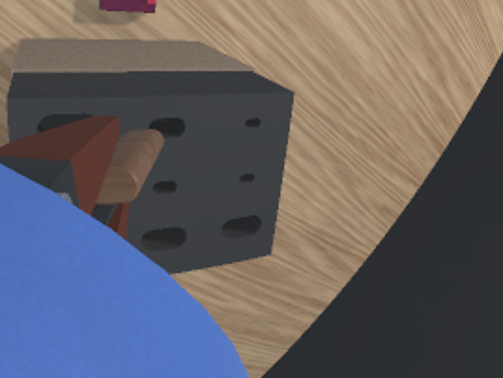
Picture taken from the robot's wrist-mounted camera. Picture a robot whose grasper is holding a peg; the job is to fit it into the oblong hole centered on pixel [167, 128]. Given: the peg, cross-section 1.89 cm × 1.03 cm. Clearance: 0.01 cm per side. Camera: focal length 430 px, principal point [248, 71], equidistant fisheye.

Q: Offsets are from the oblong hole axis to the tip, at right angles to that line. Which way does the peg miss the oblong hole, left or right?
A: left
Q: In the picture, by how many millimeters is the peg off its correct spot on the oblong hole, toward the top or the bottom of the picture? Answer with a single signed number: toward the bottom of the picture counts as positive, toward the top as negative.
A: -3.6 mm
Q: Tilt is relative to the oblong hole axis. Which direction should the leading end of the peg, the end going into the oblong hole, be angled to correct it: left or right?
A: left
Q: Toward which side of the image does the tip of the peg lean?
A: Right
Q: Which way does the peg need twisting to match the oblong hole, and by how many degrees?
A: Clockwise, 6°
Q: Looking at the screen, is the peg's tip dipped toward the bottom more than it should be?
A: Yes
